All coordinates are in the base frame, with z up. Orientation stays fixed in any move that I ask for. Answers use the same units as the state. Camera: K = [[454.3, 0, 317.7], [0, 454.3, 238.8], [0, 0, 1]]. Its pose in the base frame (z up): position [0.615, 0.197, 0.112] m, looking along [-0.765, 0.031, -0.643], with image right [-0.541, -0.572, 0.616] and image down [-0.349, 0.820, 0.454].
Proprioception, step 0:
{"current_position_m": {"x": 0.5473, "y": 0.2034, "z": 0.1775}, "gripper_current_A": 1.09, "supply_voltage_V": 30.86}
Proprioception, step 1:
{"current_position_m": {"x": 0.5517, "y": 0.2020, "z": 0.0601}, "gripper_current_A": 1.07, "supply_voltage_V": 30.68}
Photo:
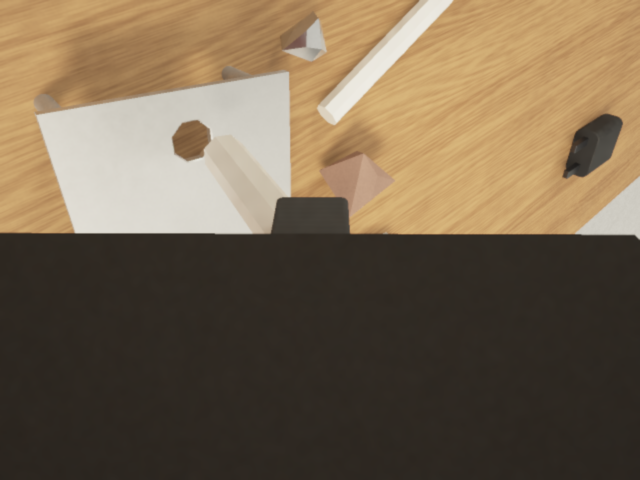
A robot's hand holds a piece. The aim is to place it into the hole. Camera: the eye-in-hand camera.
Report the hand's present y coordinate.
0.2020 m
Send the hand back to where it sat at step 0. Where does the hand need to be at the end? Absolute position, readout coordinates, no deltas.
{"x": 0.5473, "y": 0.2034, "z": 0.1775}
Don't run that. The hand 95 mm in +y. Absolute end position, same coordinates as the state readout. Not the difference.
{"x": 0.5517, "y": 0.2970, "z": 0.0601}
